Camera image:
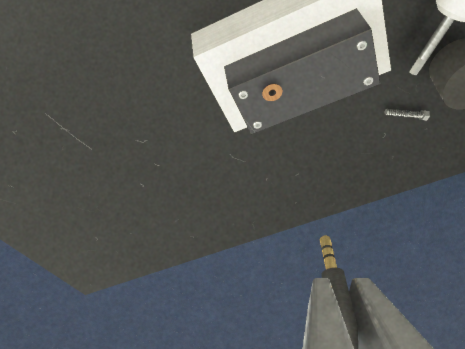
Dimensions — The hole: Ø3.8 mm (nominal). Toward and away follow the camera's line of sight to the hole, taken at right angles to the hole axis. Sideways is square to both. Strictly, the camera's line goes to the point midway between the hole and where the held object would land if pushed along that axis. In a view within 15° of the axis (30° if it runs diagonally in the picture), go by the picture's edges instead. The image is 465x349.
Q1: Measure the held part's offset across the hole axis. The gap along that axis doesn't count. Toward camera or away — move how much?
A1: 1 mm away from the camera.
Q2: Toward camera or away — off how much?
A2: 1 mm toward the camera.
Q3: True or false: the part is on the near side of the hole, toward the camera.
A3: True
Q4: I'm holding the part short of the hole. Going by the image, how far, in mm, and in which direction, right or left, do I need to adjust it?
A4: 2 mm, left
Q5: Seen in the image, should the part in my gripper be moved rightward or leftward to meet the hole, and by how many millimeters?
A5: Leftward, 2 mm
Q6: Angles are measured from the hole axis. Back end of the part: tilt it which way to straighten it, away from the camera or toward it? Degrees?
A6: Away from the camera, 3.5°
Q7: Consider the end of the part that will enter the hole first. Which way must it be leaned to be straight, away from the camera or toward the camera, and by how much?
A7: Toward the camera, 3.5°
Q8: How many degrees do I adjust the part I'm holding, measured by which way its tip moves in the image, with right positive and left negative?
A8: -4.5°
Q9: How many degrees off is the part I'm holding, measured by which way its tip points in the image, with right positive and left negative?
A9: 4.5°
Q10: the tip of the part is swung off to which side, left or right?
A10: right
